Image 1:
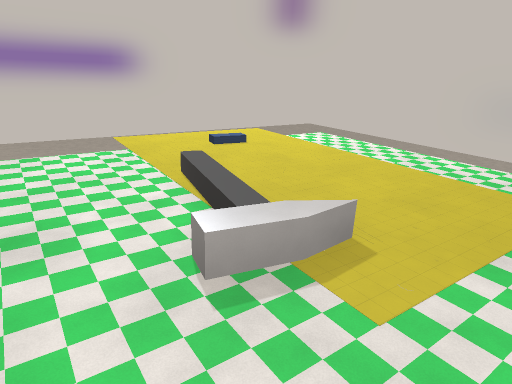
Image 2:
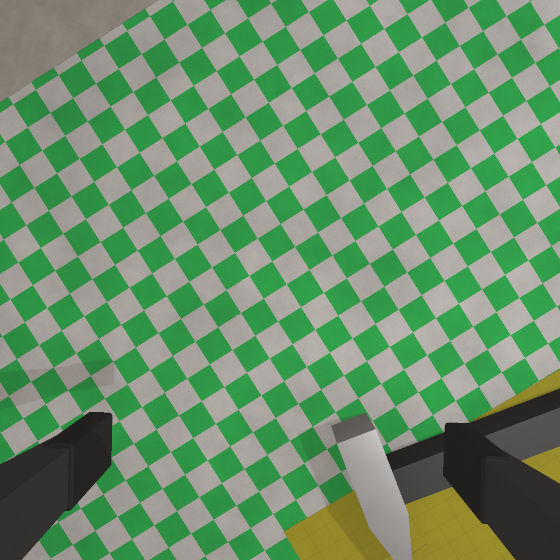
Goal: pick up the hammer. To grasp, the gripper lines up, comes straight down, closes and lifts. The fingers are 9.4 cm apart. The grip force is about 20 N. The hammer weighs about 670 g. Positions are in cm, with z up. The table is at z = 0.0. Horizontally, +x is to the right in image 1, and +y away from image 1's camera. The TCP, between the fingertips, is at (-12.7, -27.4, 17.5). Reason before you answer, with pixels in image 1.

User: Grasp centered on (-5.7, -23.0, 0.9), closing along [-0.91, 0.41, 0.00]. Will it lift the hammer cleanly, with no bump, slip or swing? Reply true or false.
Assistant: Open fingertips: (140, 247) and (288, 289)
Their height above the table: 0.9 cm
Way in: clear.
The fingers overlap it by 2.1 cm from their tips.
They meet a corner or a slope.
That's too steep for friction to hold.
Answer: false
